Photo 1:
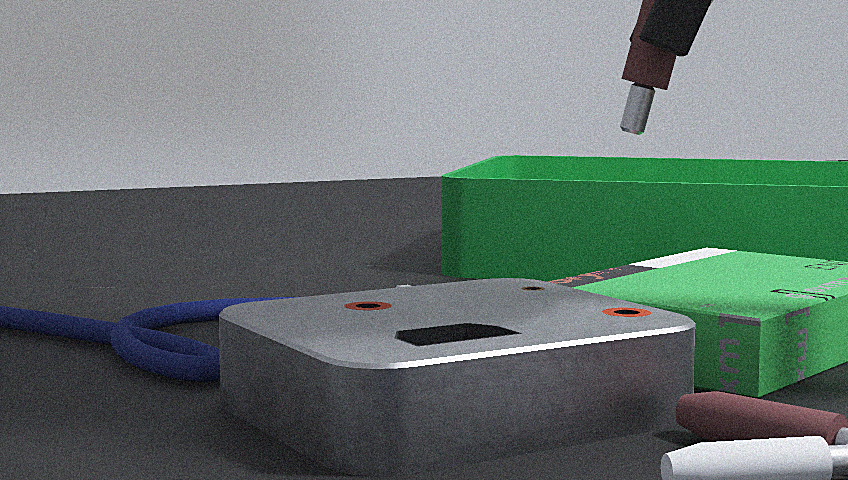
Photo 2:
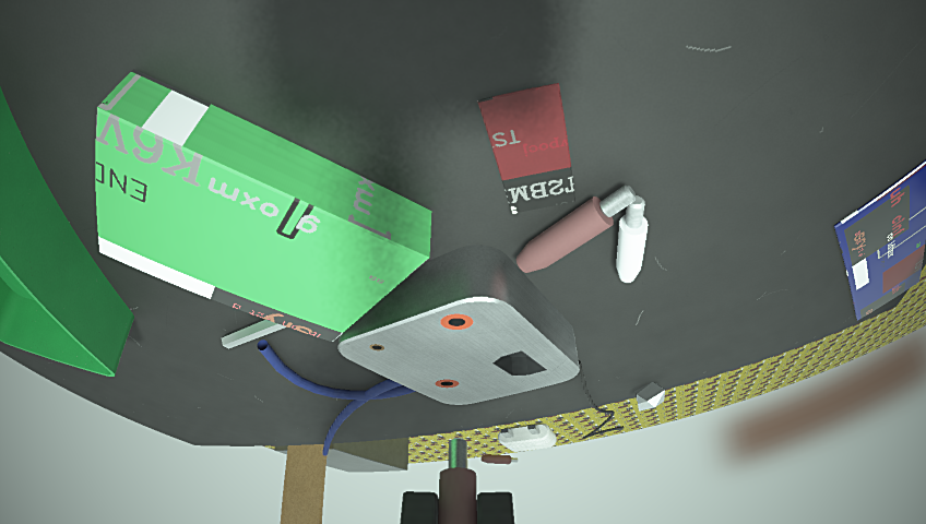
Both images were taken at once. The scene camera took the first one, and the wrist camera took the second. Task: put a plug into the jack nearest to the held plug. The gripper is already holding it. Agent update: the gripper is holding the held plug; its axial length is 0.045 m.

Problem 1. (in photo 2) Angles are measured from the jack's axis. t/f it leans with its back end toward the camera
true
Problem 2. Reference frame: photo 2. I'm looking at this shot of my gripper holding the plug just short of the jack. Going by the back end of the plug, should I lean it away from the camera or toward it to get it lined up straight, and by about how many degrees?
Away from the camera, 14°
